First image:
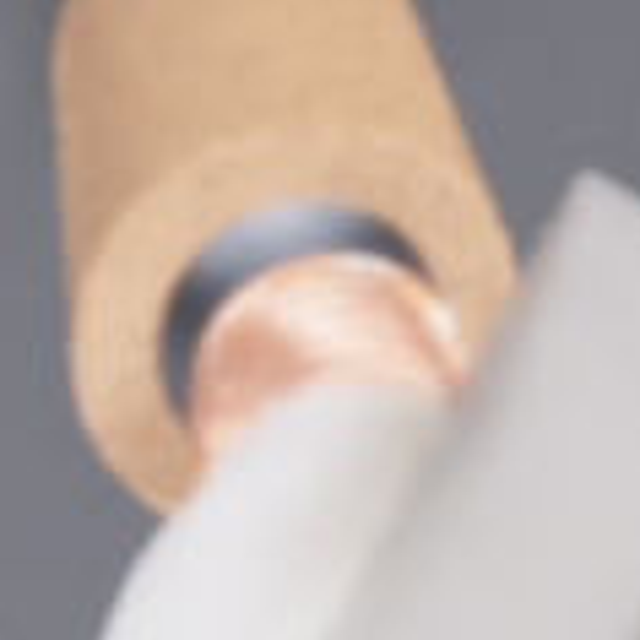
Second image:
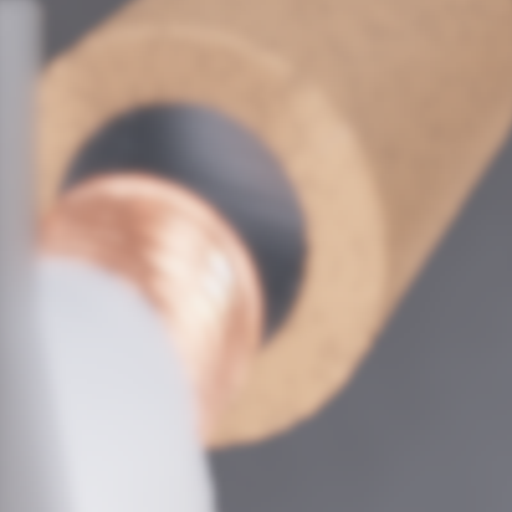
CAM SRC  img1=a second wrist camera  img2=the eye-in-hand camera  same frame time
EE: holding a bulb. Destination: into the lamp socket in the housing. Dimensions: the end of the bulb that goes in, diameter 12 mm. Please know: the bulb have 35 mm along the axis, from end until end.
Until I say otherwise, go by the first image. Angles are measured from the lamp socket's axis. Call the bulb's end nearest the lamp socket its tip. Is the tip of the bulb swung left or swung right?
It's swung right.

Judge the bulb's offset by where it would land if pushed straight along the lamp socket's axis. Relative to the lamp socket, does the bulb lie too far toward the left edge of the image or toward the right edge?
It lies too far toward the right edge.

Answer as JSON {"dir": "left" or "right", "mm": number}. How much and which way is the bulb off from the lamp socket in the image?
{"dir": "right", "mm": 0.7}

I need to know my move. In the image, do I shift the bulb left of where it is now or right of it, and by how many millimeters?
Left of it, 0.7 mm

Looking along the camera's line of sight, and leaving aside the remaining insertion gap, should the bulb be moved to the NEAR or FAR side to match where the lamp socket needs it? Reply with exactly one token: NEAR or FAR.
FAR

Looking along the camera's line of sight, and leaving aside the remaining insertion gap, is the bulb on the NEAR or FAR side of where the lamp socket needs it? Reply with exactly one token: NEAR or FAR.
NEAR
